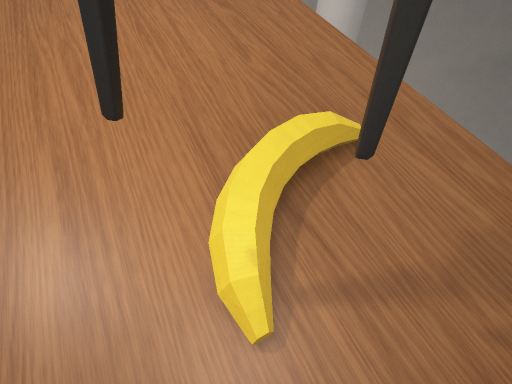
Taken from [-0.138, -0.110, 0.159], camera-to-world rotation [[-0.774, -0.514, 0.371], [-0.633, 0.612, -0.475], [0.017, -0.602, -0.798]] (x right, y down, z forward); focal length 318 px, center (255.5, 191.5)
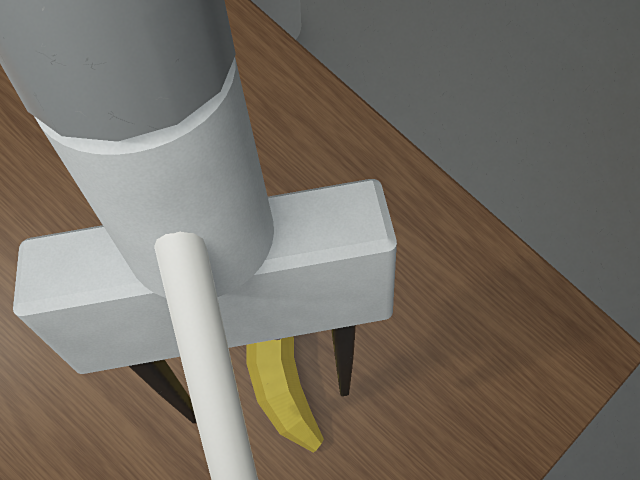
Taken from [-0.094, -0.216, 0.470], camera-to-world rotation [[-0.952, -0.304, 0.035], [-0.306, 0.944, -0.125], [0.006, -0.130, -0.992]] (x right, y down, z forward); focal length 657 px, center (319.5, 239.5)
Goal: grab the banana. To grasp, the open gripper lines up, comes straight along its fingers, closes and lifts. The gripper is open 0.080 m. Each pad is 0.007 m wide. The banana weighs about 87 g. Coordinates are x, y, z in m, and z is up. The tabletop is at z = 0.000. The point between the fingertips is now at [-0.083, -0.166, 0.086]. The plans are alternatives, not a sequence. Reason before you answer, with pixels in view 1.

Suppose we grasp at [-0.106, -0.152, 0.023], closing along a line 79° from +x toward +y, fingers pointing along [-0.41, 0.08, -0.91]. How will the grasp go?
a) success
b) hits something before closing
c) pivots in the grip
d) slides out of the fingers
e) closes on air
Open fingertips: [178, 345] and [318, 233]
Their height above the table: 0.023 m
Way in: clear.
The fingers overlap it by 0.002 m from their tips.
They meet a corner or a slope.
That's too steep for friction to hold.
Answer: d

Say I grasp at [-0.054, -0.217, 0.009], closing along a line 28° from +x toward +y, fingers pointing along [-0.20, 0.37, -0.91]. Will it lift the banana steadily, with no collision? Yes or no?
Open fingertips: [196, 154] and [320, 174]
Their height above the table: 0.009 m
Way in: clear.
The fingers overlap it by 0.023 m from their tips.
Width at the pads: 0.035 m
Once gripped, the pads press on it about 25° from head-on.
Weight: about 87 g
Center of mass: [273, 183]
The pads can hold that.
Answer: Yes

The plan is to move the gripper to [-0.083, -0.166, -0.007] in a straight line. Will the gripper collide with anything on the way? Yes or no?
Path of the gripper's tip: [233, 136] to [239, 258]
Height above the table: 0.086 m to -0.007 m
After 0.085 m, a finger hits the table at [166, 235].
Answer: Yes

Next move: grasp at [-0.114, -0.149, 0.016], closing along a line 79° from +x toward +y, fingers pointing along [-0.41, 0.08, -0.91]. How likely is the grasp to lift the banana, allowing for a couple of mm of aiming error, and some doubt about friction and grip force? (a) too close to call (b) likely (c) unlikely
Open fingertips: [189, 368] and [326, 252]
Their height above the table: 0.016 m
Way in: clear.
The fingers overlap it by 0.004 m from their tips.
They meet a corner or a slope.
That's too steep for friction to hold.
Answer: c

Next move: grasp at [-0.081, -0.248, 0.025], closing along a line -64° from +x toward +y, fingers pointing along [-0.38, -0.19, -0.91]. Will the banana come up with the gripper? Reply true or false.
Open fingertips: [315, 188] and [329, 98]
Their height above the table: 0.025 m
Way in: clear.
The fingers overlap it by 0.003 m from their tips.
They meet a corner or a slope.
That's too steep for friction to hold.
Answer: false
